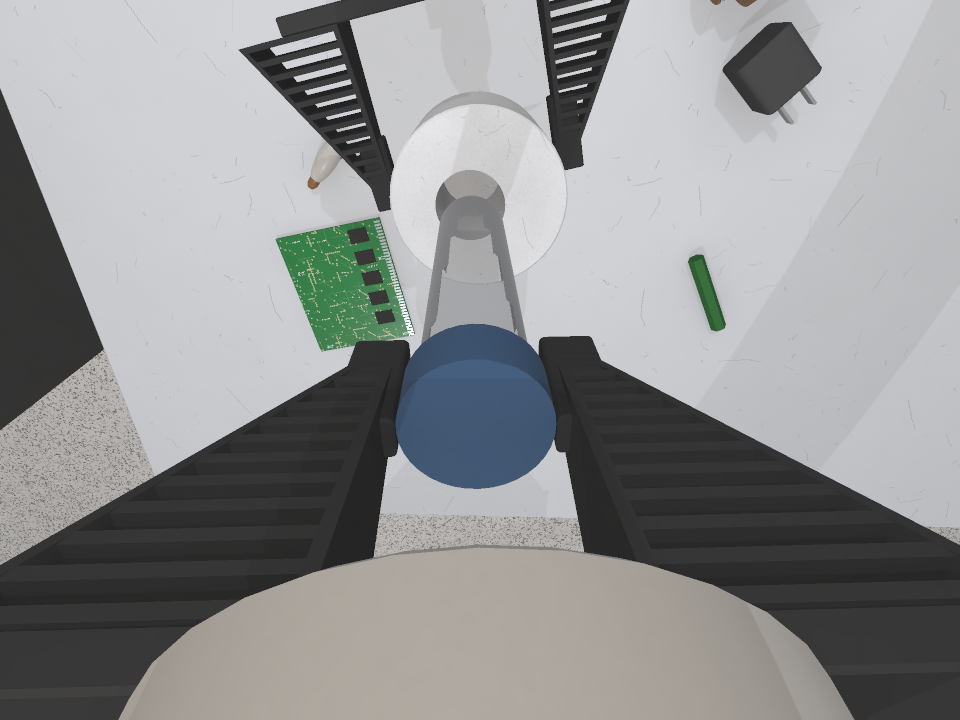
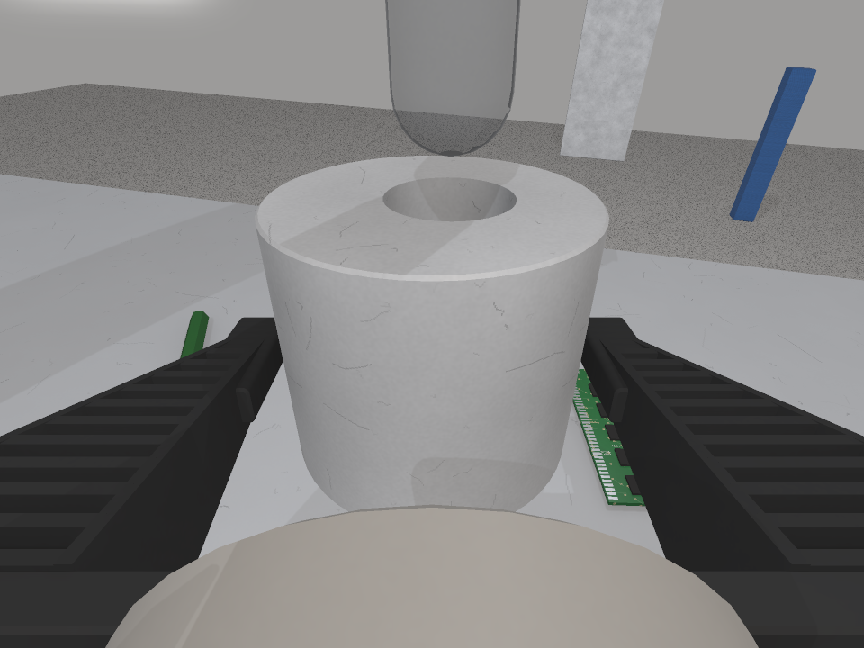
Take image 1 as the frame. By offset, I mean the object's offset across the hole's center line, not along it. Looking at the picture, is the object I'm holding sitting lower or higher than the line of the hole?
lower
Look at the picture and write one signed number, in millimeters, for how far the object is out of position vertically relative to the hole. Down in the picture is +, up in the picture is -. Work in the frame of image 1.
+3 mm
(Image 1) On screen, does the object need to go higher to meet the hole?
Yes
